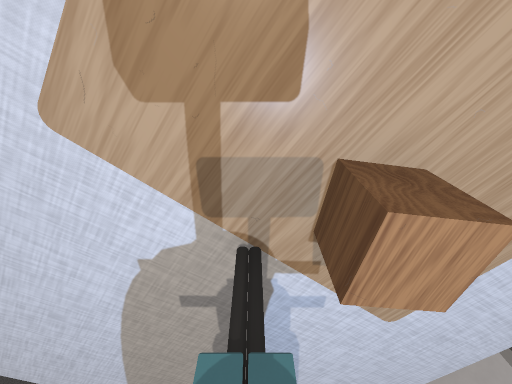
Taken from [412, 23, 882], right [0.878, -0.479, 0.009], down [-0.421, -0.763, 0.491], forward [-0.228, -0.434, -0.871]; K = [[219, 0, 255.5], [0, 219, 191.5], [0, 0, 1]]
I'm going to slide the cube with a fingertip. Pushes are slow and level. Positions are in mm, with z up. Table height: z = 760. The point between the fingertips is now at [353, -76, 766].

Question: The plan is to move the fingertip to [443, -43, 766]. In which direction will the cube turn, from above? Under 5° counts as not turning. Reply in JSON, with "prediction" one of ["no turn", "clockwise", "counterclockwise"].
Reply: {"prediction": "clockwise"}

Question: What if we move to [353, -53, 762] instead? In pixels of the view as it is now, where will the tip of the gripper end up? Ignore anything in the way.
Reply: [232, 226]
